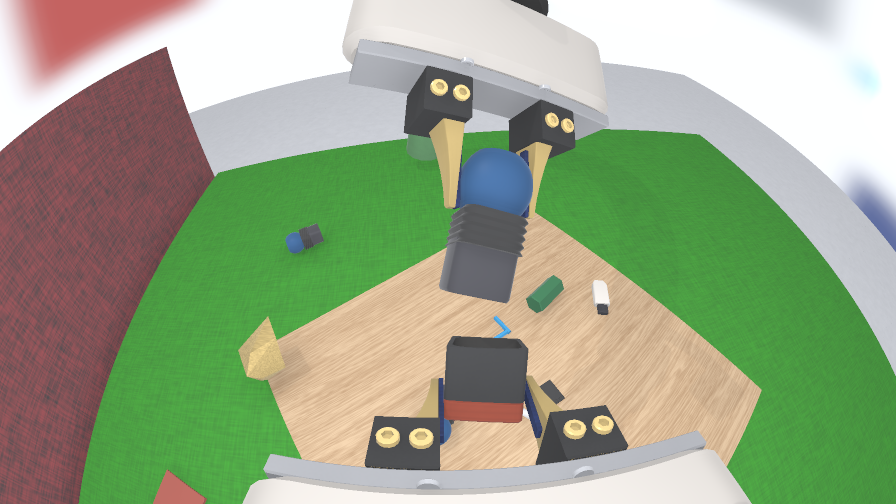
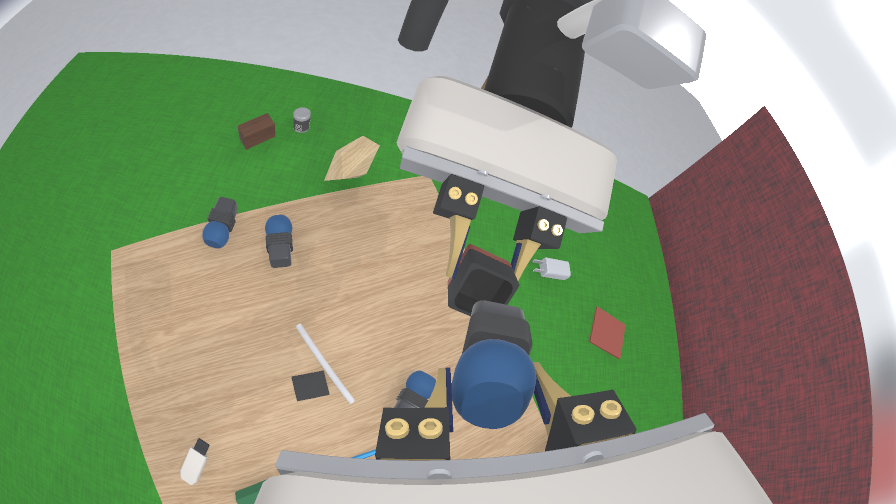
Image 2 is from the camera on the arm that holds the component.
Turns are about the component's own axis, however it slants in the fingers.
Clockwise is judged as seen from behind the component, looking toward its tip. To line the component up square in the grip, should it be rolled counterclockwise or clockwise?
Counterclockwise
